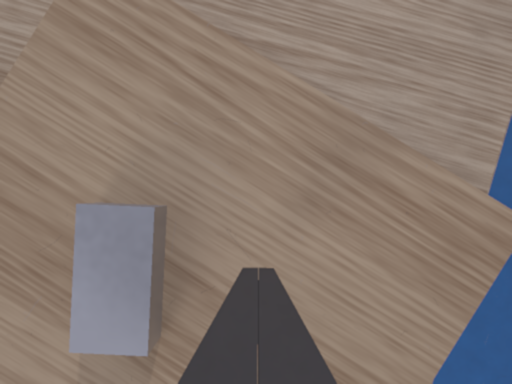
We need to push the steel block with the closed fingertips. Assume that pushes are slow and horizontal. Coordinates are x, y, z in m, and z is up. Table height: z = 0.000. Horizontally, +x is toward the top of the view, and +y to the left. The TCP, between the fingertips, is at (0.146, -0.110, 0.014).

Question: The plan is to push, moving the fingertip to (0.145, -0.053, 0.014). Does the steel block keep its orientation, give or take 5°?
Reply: Yes
